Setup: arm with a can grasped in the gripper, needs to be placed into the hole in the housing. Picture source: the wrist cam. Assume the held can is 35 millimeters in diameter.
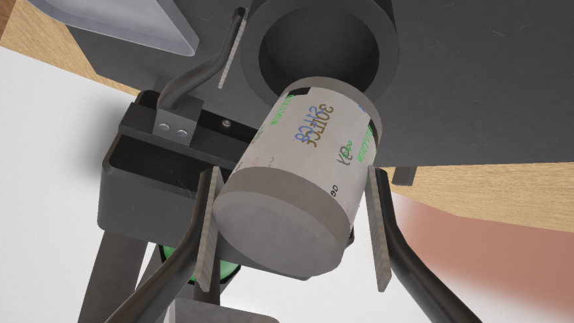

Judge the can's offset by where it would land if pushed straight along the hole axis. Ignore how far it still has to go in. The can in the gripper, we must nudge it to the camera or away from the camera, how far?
To the camera, 5.4 mm.

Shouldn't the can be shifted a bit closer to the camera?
Yes

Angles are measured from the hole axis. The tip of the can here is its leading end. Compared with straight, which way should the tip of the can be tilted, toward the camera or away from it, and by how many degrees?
Toward the camera, 1.9°

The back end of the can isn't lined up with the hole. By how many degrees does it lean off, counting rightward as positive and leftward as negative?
-16.4°
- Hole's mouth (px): (318, 64)
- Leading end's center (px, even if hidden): (329, 119)
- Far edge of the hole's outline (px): (317, 109)
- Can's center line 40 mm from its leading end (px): (284, 216)
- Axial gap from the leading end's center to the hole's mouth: 21.9 mm
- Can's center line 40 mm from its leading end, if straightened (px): (327, 226)
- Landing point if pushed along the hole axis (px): (330, 77)
